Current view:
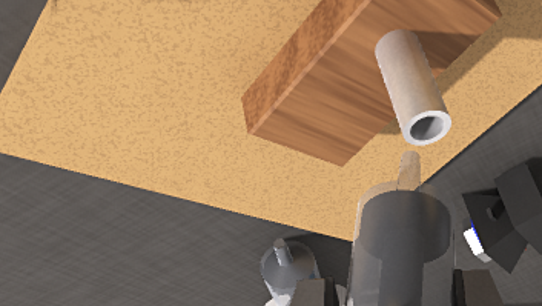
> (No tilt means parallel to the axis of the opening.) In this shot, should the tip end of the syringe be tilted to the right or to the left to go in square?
It should be tilted to the left.
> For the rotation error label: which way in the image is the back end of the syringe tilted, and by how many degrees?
Left, 17°
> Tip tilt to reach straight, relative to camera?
8° toward the camera.
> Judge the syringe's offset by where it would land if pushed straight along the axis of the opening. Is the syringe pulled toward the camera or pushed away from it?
pushed
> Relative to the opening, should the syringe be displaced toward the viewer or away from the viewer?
Toward the viewer
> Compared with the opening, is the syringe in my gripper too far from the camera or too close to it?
It's too far from the camera.
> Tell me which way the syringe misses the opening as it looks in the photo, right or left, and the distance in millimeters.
Left, 5.9 millimeters
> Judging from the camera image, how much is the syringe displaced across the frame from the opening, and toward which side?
5.9 mm toward the left
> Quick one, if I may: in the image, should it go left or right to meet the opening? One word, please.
right
